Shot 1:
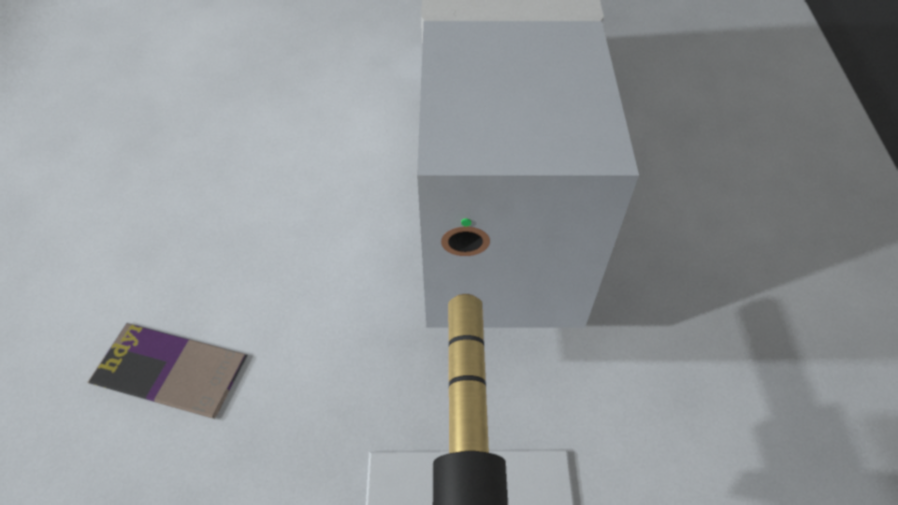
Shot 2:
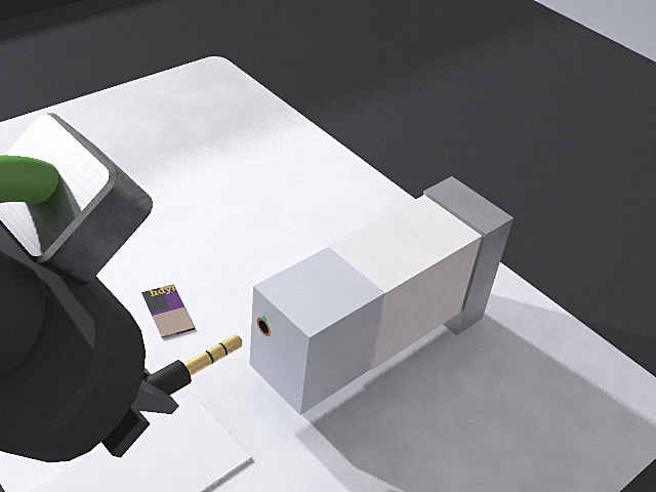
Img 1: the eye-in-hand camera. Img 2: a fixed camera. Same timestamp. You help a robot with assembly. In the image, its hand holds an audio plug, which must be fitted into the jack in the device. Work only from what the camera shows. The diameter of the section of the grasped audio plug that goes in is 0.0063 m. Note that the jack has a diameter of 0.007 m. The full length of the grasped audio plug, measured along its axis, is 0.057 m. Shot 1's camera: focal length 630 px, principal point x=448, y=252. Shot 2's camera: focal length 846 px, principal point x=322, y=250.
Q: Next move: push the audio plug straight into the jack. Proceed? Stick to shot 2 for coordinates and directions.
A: Yes. It's lined up and straight, so push it straight in.
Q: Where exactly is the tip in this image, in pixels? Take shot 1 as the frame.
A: x=465, y=300
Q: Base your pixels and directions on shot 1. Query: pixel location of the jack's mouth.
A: x=465, y=241
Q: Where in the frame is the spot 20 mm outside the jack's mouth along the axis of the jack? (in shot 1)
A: x=467, y=331
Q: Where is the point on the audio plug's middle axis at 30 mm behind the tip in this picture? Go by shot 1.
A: x=469, y=463
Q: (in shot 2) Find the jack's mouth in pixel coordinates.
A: x=263, y=327
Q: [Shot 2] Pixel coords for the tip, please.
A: x=239, y=340
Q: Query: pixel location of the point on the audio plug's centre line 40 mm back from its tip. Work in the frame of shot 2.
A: x=163, y=383
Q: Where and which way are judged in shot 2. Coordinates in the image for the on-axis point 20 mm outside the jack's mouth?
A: x=228, y=346
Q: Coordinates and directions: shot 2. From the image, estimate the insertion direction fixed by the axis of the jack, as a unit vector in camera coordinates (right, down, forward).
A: [0.75, -0.39, 0.54]
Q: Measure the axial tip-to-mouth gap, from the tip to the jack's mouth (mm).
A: 13 mm
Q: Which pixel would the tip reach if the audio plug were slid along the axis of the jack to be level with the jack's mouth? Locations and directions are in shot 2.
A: x=263, y=326
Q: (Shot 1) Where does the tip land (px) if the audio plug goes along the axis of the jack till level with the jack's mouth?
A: x=464, y=241
